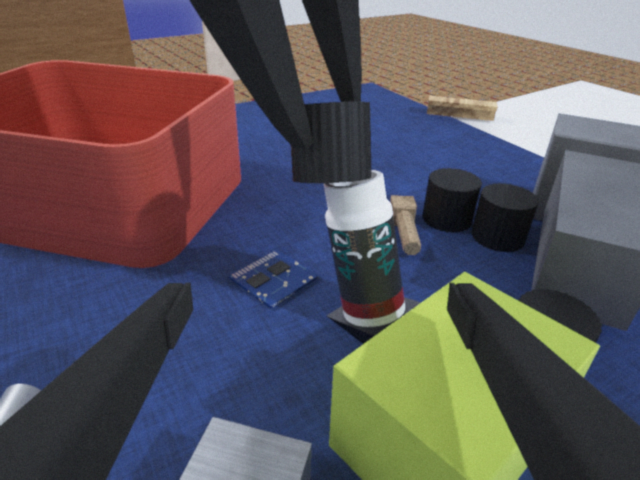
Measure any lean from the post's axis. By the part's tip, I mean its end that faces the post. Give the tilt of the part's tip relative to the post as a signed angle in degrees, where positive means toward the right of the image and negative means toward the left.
-8°
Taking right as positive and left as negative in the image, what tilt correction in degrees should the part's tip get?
8°
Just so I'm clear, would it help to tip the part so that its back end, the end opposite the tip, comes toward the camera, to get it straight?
Yes
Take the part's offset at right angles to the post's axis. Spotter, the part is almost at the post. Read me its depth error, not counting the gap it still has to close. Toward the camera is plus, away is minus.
+11.1 mm
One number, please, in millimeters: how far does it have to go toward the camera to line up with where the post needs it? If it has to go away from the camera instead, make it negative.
-11.1 mm
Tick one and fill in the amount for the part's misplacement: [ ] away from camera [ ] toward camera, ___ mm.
Toward camera, 11.1 mm
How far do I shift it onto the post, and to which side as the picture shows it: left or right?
8.3 mm to the right
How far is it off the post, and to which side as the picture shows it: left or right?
8.3 mm to the left
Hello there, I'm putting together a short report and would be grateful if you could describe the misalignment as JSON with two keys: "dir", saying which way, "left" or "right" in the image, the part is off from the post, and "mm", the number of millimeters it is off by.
{"dir": "left", "mm": 8.3}
